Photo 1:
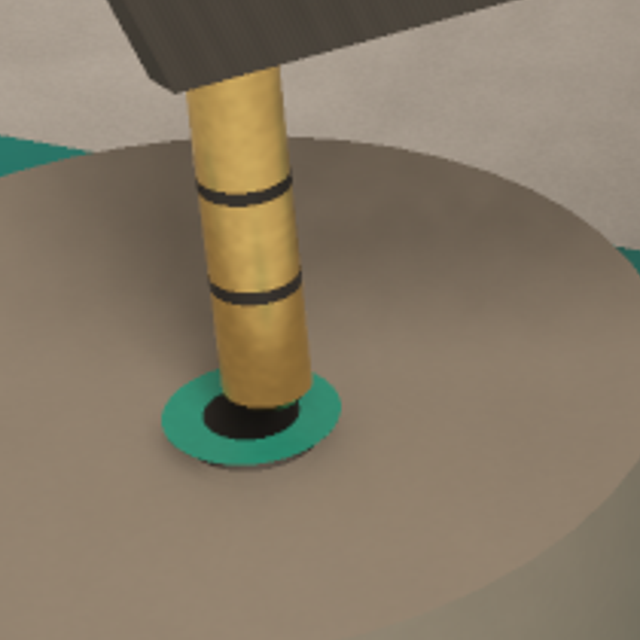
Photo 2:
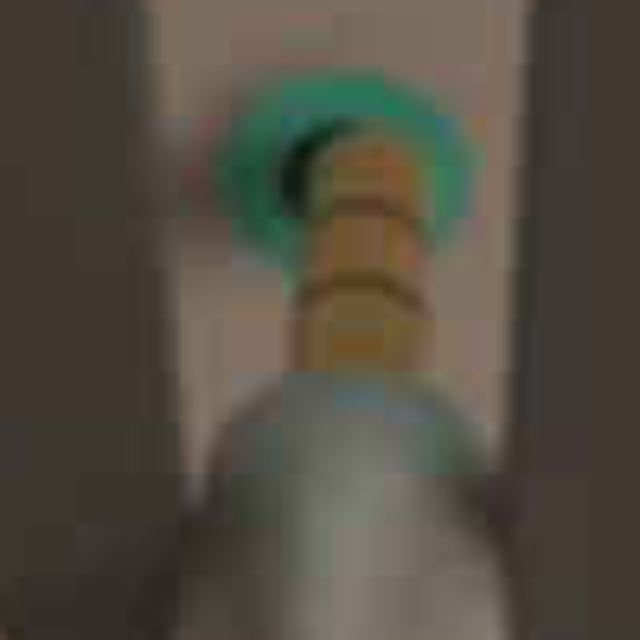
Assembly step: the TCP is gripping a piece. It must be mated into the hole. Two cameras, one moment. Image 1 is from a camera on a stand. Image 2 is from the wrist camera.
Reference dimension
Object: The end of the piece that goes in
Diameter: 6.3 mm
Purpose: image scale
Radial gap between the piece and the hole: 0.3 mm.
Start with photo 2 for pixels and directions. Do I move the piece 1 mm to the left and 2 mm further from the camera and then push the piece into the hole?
No. Swing the piece's tail end 2 degrees to the right, pivoting on its tip. Then make that move, and slide it straight in.
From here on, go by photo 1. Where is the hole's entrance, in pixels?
[251, 412]
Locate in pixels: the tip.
[268, 395]
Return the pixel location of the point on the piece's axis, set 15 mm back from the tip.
[246, 204]
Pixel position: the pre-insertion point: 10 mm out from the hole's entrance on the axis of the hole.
[236, 292]
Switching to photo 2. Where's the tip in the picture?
[370, 174]
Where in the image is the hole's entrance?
[345, 181]
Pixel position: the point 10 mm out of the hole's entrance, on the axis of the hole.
[346, 273]
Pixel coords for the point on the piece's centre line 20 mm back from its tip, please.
[357, 373]
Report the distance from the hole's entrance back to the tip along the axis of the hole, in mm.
2
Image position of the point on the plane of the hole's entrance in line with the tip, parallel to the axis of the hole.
[370, 153]
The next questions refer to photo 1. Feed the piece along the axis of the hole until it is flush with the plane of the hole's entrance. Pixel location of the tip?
[271, 422]
